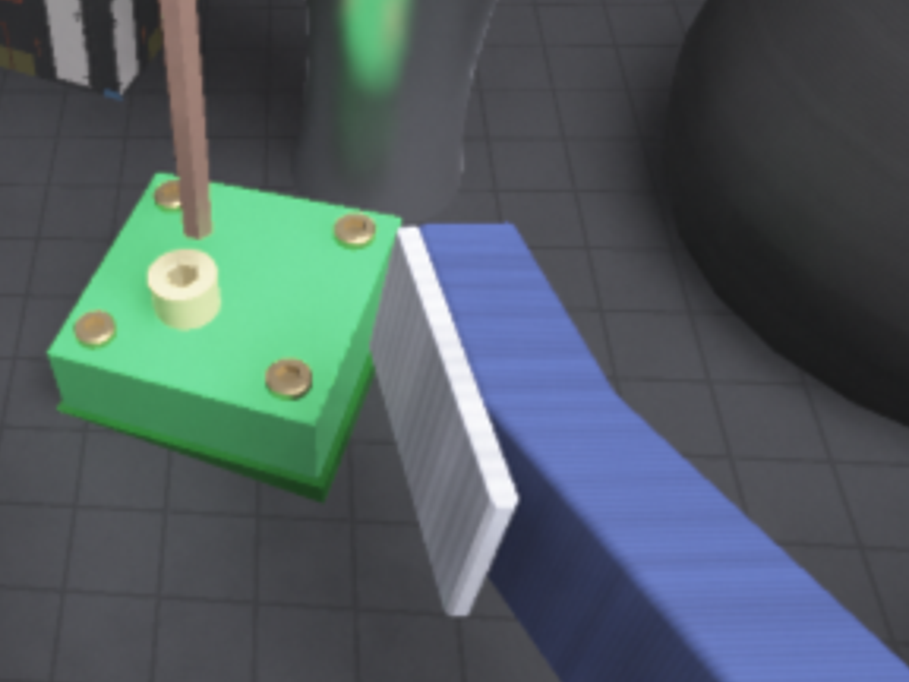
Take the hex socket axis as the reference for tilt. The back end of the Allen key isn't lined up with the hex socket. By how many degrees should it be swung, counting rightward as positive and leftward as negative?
-3°

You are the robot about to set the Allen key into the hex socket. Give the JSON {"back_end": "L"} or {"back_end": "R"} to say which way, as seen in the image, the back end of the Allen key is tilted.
{"back_end": "R"}

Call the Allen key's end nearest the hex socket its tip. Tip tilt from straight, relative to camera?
5° toward the camera.

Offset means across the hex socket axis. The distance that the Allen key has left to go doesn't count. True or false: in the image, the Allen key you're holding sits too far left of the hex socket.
False

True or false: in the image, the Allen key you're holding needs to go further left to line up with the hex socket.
True

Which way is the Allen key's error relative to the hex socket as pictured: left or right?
Right

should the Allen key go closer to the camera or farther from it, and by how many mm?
farther from the camera, 1.2 mm

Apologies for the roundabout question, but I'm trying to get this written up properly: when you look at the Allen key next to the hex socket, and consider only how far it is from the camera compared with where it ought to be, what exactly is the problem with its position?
It's too close to the camera

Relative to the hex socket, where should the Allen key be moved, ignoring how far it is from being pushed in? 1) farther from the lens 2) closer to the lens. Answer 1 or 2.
1
